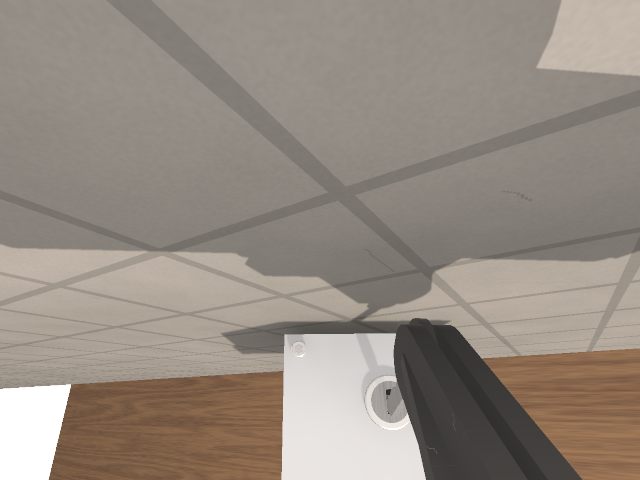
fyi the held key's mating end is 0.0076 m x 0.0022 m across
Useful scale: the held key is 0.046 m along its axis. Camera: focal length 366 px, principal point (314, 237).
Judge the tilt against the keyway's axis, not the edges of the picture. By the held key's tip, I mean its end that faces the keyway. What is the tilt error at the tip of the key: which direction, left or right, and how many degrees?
Left, 3.9°
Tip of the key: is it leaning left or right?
Left.
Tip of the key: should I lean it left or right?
Right.
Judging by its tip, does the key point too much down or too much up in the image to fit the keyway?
down
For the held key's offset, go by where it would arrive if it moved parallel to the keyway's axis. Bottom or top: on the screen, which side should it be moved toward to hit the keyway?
top
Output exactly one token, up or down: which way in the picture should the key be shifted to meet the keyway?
up
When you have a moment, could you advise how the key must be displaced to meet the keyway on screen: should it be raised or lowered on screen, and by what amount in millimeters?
Raised, 2.1 mm
